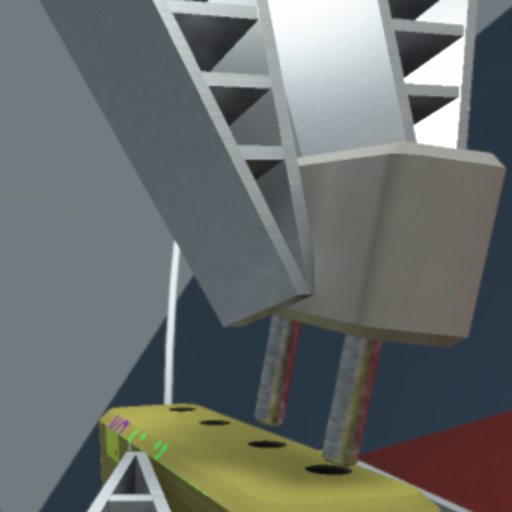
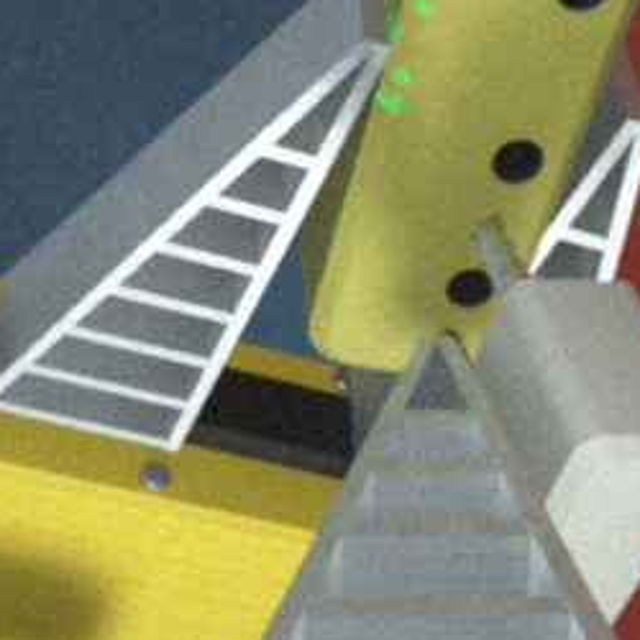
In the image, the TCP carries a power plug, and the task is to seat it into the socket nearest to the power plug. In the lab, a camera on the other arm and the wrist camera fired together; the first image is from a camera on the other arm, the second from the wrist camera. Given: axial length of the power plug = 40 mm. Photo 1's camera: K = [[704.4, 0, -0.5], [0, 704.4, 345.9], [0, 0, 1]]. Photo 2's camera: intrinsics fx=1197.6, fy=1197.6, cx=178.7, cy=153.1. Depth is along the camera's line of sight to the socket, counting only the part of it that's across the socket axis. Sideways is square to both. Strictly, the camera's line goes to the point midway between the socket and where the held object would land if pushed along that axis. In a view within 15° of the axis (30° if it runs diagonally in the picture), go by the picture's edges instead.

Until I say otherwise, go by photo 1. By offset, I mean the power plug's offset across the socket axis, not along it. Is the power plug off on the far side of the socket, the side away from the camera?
No
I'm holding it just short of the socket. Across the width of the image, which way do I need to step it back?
To the left.
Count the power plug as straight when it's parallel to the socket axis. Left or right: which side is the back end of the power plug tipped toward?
Right
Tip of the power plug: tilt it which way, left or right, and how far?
11° to the right
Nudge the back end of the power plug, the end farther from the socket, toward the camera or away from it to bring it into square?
Away from it
